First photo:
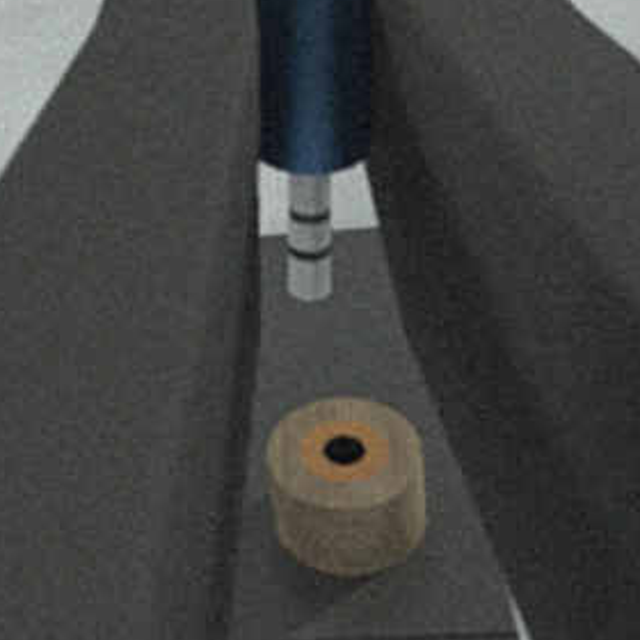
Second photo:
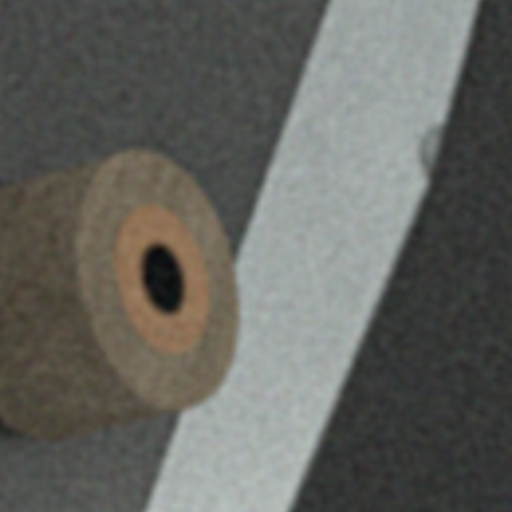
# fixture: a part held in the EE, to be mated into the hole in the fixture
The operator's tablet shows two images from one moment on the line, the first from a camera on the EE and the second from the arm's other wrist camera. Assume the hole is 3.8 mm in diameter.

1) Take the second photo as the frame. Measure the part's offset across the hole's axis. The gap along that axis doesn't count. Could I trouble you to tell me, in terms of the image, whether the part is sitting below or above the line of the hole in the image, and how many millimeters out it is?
Above, 2 mm
